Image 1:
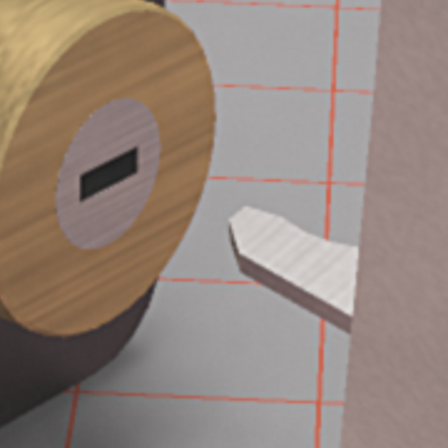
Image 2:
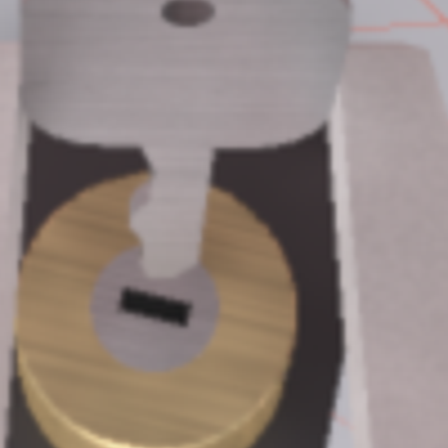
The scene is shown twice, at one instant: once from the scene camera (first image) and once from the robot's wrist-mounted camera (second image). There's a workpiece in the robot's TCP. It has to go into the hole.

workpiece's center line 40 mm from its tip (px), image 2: (183, 30)
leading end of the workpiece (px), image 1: (237, 222)
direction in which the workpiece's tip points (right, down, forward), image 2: [-0.06, 0.65, 0.76]
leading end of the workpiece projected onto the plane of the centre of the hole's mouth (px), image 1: (105, 169)
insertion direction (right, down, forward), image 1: [-0.80, -0.34, 0.49]

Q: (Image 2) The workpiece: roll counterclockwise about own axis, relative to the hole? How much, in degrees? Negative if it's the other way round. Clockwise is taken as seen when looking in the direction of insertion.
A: 14

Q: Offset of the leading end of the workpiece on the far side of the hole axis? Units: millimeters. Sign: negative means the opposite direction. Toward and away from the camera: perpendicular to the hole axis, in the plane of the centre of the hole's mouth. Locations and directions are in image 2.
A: -1

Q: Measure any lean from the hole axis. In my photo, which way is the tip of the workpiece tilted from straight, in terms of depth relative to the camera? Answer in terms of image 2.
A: Toward the camera

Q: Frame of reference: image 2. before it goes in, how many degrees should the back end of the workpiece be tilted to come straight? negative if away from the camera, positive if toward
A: +8°
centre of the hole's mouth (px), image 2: (154, 306)
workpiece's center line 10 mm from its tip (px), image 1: (337, 278)
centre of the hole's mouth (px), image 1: (108, 174)
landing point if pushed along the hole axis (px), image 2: (156, 312)

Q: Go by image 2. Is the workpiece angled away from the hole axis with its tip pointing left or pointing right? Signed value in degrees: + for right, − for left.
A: -1
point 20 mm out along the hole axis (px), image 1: (304, 253)
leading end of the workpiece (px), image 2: (158, 267)
